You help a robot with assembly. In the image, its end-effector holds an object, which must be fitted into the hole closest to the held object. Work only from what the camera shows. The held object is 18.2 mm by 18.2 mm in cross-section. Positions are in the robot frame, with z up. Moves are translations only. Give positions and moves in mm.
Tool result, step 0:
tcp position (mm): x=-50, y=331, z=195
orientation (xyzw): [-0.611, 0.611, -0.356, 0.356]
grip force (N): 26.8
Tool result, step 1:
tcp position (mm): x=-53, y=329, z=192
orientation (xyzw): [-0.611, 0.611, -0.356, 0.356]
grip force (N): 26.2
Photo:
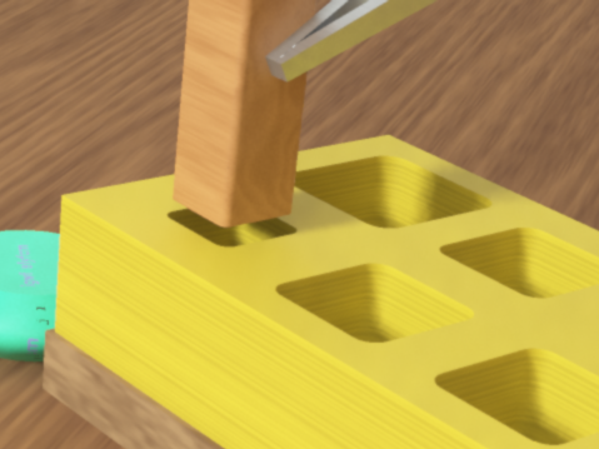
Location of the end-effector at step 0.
x=-50, y=331, z=195
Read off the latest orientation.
[-0.611, 0.611, -0.356, 0.356]
